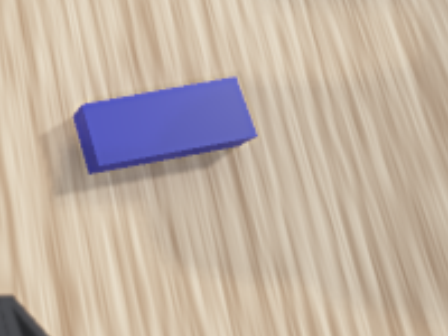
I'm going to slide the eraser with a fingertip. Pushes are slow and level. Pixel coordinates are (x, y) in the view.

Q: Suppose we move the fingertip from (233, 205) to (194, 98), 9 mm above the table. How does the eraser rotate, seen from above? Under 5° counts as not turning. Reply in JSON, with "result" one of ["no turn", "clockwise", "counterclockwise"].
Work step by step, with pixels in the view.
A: In the view, it goes mostly up.
The center of mass is at (161, 125).
The push's line passes right of the center of mass.
Pushing up, right of the center of mass, turns it counterclockwise.
Answer: {"result": "counterclockwise"}
